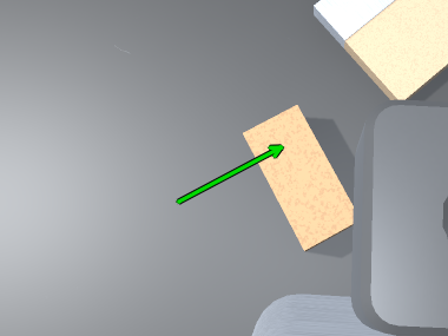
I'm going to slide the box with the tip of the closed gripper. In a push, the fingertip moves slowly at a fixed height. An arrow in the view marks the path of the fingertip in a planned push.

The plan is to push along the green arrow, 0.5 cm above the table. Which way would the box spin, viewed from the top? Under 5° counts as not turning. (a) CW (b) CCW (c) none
a
